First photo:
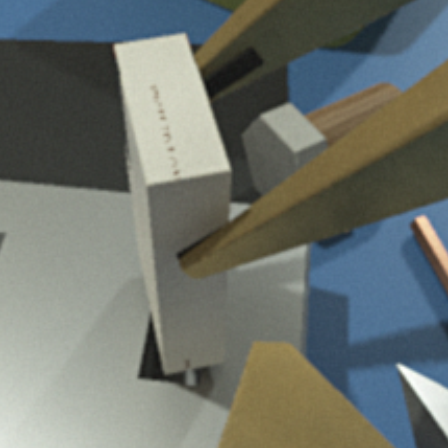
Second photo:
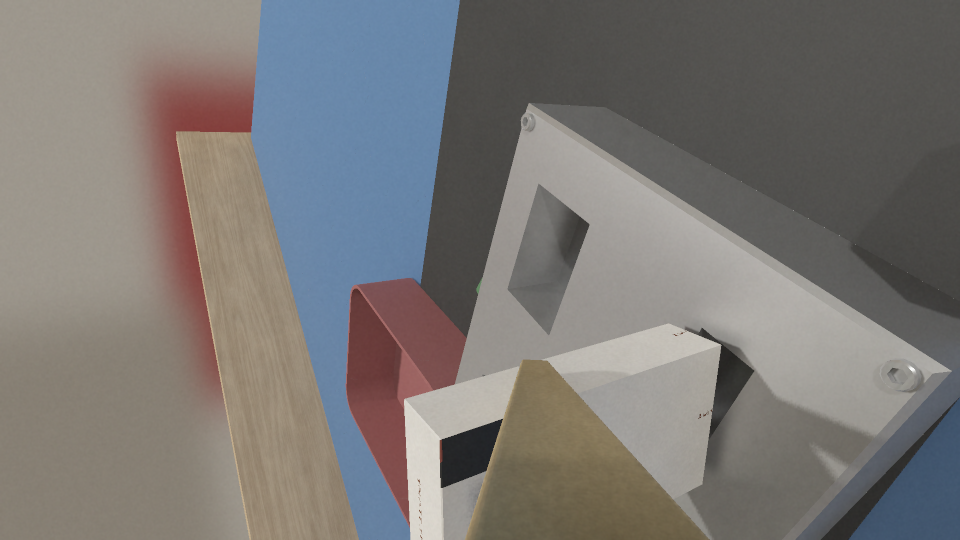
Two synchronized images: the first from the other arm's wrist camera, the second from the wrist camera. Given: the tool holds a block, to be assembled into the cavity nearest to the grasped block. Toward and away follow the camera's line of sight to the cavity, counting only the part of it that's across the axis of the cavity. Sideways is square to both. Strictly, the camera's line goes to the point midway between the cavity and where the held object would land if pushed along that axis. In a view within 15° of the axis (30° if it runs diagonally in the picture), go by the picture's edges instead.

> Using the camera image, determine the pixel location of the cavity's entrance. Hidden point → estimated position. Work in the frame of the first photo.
(179, 317)
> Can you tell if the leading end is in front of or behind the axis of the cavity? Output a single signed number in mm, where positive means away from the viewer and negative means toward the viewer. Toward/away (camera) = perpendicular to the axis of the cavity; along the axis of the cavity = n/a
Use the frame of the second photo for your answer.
-1.5
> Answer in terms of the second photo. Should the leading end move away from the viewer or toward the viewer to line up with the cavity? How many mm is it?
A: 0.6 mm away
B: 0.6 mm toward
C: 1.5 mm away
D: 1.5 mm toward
C
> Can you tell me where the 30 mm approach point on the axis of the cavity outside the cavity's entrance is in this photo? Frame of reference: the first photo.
(176, 256)
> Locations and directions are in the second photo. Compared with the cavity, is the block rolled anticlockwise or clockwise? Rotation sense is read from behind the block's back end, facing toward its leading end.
Anticlockwise
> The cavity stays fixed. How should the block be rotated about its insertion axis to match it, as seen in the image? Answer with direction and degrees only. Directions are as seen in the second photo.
clockwise 20 degrees
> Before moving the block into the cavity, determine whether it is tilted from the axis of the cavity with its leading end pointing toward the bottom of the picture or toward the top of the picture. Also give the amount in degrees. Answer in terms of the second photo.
1 degree up
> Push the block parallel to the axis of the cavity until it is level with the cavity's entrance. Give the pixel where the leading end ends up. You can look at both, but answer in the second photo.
(695, 399)
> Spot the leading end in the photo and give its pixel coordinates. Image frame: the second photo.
(686, 403)
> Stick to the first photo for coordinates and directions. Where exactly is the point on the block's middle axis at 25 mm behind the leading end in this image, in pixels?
(176, 256)
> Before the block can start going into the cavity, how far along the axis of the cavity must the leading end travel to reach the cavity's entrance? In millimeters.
4.1 mm
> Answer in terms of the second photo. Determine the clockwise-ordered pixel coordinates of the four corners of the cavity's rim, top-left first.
(701, 327), (754, 370), (685, 475), (644, 431)
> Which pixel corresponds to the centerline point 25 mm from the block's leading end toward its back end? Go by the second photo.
(621, 428)
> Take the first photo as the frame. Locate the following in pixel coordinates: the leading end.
(179, 305)
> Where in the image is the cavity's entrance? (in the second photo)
(693, 404)
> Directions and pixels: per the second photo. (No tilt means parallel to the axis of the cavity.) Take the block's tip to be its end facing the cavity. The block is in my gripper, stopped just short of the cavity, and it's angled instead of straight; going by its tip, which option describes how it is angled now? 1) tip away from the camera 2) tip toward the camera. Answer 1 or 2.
2
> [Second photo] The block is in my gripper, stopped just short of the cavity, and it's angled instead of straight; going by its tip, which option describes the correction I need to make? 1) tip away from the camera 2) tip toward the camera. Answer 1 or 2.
1
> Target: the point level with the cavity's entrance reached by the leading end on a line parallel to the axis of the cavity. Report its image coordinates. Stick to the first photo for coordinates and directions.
(179, 312)
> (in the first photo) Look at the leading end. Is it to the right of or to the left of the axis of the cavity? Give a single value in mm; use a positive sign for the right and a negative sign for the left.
0.2
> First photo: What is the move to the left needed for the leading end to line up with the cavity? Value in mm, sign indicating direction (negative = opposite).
0.2
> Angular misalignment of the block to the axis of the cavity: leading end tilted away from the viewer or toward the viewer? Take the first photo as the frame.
Away
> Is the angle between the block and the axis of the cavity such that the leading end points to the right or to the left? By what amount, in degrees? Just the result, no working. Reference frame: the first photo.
1 degree right
